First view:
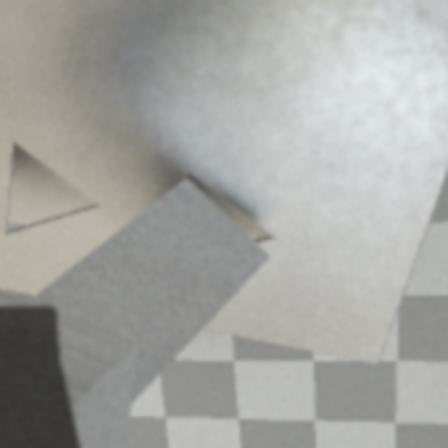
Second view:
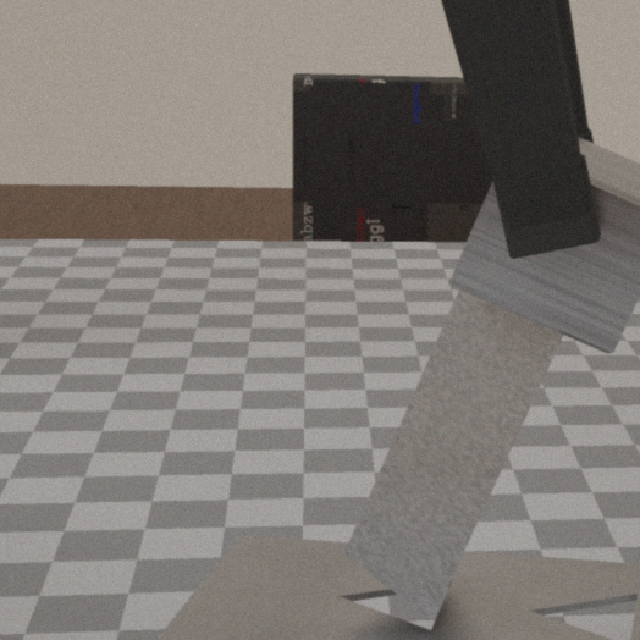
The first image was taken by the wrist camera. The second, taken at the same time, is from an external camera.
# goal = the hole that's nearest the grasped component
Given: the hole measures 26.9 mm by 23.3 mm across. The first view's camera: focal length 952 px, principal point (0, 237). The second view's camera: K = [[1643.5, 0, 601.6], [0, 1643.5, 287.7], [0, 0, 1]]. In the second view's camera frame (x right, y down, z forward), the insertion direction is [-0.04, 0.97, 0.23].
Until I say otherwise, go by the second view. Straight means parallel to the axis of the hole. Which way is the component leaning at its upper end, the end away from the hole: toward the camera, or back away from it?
Toward the camera
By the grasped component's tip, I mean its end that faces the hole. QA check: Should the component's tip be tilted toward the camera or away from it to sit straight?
The tip should be tilted 6° toward the camera.
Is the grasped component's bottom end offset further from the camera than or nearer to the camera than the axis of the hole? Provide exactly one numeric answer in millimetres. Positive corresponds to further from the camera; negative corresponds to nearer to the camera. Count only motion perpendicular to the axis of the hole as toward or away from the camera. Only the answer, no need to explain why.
0.0
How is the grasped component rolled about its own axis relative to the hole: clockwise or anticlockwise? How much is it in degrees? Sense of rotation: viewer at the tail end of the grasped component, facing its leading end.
Anticlockwise, 4 deg
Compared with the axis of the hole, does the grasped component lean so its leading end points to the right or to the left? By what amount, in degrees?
Left, 21 deg
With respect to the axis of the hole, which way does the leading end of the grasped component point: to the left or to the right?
Left
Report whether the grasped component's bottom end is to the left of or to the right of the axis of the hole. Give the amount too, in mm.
0.0 mm
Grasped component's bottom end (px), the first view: (209, 236)
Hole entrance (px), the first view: (210, 225)
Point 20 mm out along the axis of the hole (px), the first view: (205, 269)
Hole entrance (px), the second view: (407, 601)
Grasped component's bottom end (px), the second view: (408, 579)
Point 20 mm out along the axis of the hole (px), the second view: (409, 517)
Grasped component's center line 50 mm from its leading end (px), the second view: (495, 385)
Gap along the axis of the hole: 5.2 mm
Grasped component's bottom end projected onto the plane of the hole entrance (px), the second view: (407, 601)
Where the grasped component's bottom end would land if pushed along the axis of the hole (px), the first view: (210, 226)
